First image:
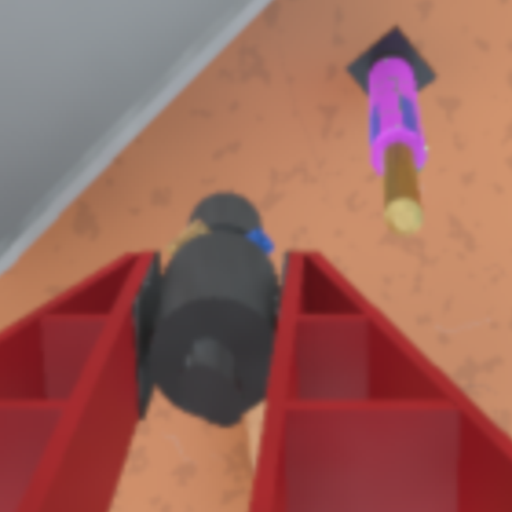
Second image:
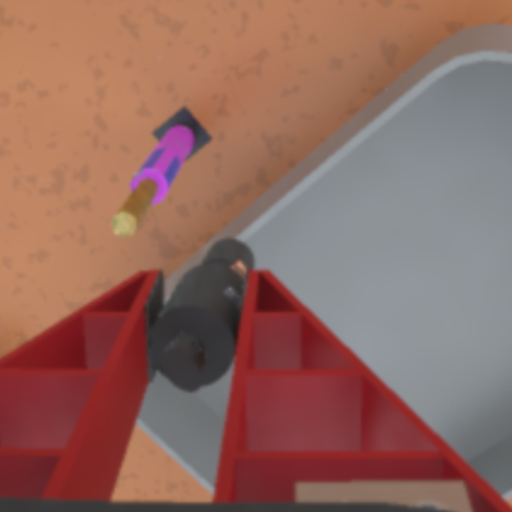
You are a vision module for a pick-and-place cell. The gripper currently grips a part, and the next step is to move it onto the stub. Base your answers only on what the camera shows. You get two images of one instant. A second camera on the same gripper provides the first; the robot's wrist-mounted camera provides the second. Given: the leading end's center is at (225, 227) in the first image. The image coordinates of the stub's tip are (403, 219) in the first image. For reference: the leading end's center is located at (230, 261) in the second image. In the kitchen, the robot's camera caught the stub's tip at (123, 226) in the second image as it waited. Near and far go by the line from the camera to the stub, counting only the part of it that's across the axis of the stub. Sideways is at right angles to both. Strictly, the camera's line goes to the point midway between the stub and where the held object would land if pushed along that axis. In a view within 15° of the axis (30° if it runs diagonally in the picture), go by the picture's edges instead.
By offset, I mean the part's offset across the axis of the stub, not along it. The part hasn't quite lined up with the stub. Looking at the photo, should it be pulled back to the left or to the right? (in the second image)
It should be pulled back to the left.
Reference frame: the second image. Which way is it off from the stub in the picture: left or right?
Right
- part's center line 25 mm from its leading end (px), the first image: (220, 287)
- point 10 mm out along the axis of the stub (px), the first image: (405, 239)
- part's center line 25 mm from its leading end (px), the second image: (212, 300)
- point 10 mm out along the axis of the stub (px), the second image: (115, 238)
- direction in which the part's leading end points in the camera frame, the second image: [0.06, -0.33, 0.94]
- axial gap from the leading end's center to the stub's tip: 15.5 mm
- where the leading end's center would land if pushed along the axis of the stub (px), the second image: (234, 241)
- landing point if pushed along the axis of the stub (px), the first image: (234, 196)
